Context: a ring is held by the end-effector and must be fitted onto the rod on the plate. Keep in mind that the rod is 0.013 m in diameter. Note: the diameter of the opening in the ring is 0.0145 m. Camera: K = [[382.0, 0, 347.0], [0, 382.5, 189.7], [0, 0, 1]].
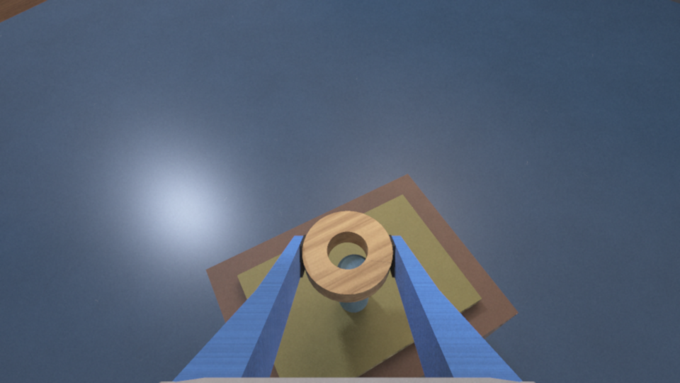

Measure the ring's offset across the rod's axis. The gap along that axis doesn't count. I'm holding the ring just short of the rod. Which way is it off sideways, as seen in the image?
Left.
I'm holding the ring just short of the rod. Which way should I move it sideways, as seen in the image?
Right.
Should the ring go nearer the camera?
Yes
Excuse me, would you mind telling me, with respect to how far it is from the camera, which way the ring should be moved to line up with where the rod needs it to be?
Nearer the camera
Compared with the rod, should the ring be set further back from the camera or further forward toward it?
Further forward
